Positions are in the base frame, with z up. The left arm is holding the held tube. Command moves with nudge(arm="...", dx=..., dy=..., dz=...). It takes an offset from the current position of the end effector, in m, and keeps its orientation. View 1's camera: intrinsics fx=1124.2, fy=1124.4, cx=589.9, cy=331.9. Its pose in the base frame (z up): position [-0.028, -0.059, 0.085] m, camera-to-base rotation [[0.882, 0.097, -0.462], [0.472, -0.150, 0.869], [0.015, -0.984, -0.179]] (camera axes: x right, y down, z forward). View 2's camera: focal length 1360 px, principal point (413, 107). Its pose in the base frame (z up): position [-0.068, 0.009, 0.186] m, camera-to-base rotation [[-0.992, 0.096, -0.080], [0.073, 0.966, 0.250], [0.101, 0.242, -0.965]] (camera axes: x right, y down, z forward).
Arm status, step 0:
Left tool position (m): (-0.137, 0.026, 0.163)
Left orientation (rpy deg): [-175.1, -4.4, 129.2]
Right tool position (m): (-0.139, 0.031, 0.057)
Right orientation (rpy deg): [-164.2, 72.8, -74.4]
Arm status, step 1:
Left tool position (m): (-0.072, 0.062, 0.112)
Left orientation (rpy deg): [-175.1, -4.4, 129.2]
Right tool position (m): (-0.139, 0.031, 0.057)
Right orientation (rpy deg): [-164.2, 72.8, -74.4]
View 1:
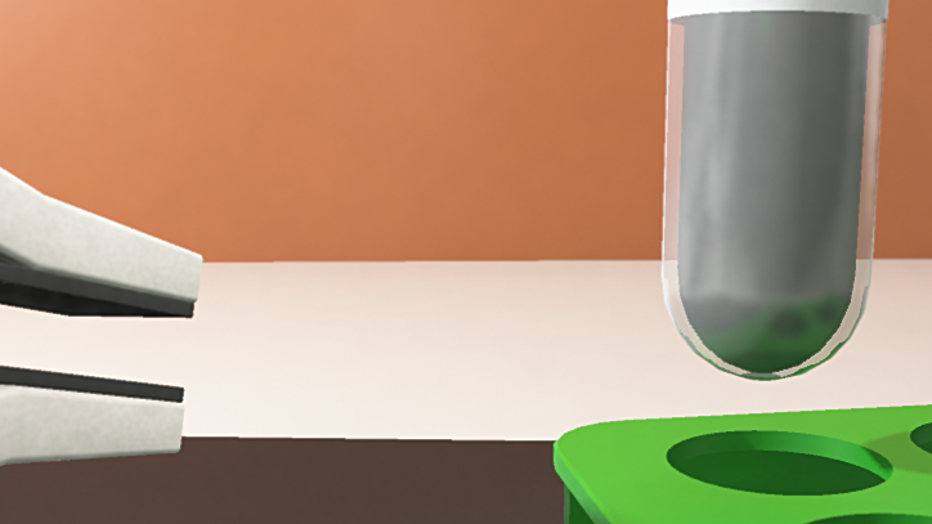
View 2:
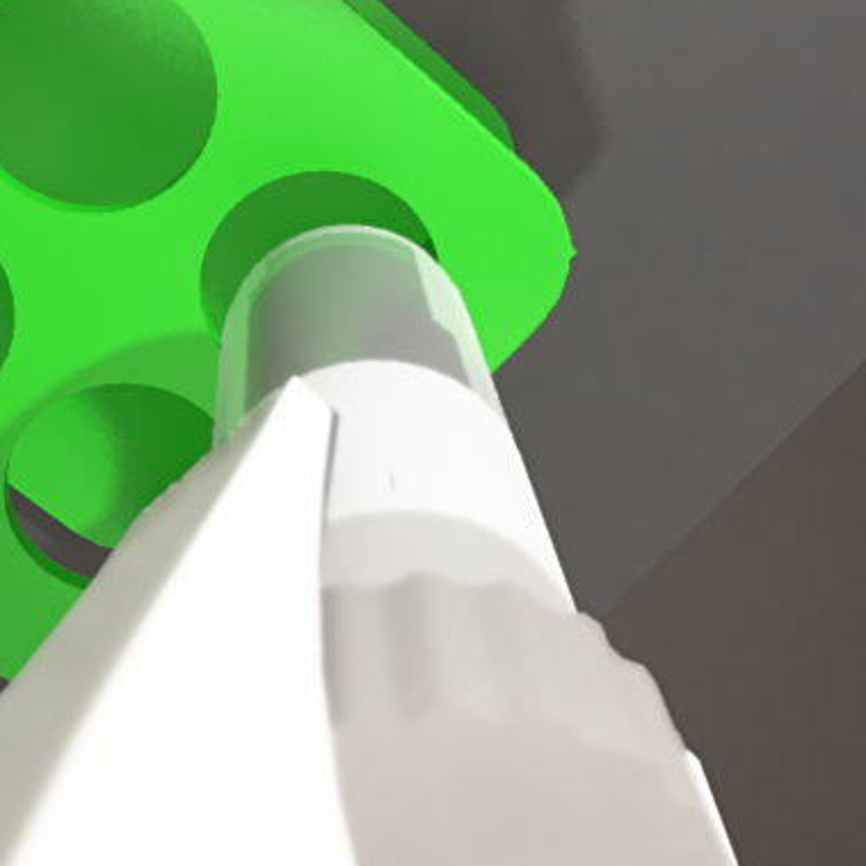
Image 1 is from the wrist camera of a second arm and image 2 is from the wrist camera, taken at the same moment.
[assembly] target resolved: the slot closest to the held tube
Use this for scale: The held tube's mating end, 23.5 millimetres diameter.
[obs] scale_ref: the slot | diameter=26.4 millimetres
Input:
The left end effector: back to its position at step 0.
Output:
nudge(arm="left", dx=-0.065, dy=-0.036, dz=0.051)
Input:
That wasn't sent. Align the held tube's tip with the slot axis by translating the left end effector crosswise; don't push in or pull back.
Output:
nudge(arm="left", dx=0.002, dy=0.002, dz=0.000)
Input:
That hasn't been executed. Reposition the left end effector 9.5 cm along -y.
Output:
nudge(arm="left", dx=0.000, dy=-0.095, dz=0.000)
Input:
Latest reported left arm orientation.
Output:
[-175.1, -4.4, 129.2]
